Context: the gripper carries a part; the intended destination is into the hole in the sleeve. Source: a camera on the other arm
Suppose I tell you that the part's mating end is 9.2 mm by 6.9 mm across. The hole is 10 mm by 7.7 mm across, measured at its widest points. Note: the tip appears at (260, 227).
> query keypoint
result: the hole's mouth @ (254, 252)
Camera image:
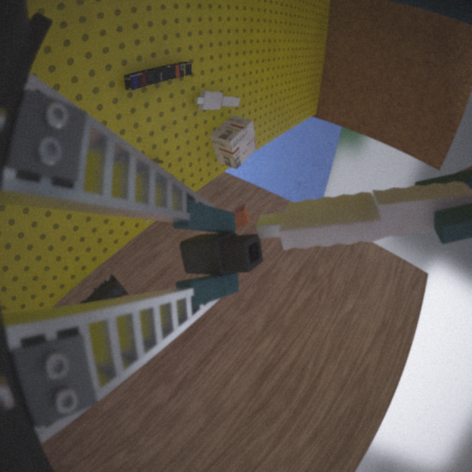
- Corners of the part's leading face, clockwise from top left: (260, 214), (264, 228), (259, 239), (255, 225)
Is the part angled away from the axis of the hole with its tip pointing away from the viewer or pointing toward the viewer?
Toward
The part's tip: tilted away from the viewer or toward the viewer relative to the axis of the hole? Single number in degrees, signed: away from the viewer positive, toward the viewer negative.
-6
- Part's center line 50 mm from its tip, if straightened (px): (390, 218)
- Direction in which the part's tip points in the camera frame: [-0.90, 0.10, 0.42]
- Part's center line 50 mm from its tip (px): (388, 212)
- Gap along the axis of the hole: 5.7 mm
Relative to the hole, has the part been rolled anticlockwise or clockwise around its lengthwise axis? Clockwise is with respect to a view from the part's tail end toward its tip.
Anticlockwise
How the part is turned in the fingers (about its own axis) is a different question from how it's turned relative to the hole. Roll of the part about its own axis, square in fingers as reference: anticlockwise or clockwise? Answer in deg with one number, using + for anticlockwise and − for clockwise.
-5
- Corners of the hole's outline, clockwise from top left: (247, 246), (258, 240), (260, 257), (250, 264)
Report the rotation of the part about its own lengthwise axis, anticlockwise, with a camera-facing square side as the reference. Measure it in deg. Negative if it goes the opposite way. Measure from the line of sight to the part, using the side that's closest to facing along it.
28
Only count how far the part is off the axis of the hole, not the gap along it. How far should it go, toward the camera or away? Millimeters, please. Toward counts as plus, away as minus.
-5.1 mm
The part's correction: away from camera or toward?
Away from the camera.
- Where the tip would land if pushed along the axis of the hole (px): (247, 227)
